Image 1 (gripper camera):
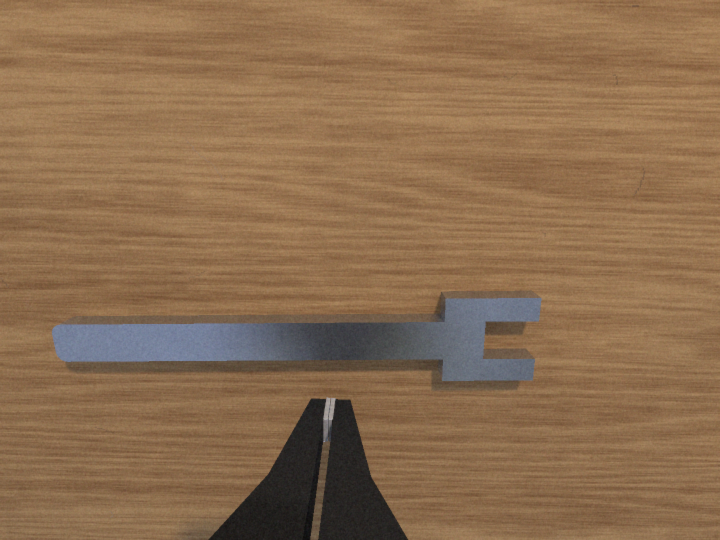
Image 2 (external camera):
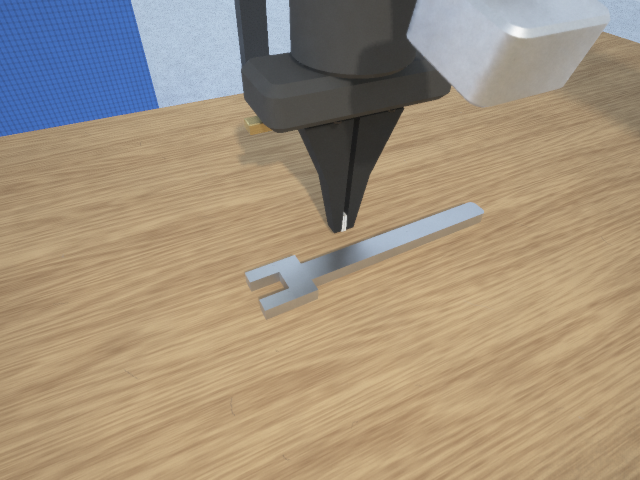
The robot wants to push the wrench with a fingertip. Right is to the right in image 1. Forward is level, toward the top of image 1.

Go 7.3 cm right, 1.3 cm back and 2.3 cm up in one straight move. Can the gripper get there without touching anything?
Yes
